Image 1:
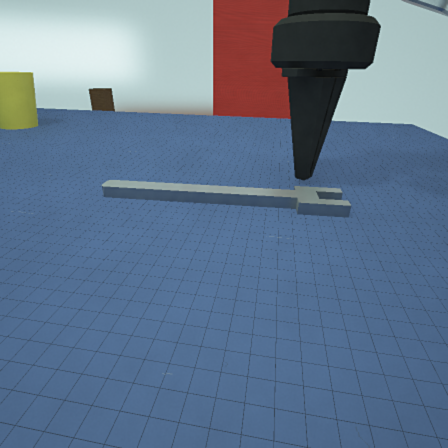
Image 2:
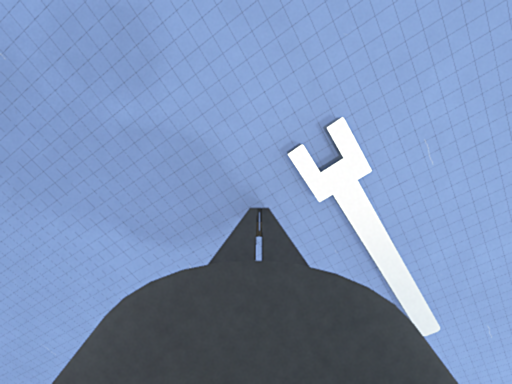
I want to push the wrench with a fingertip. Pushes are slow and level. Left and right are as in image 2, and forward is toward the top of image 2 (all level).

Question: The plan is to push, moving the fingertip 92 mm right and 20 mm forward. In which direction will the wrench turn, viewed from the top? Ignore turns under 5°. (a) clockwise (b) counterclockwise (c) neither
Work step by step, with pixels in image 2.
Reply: The push goes from (259, 214) to (396, 188).
In image 2, it goes mostly right.
The center of mass is at (374, 240).
The push's line passes above the center of mass.
Pushing right, above the center of mass, turns it clockwise.
Answer: a

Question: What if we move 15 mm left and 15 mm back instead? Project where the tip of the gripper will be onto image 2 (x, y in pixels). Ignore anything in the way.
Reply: (239, 231)

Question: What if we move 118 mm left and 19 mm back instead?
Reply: (103, 234)
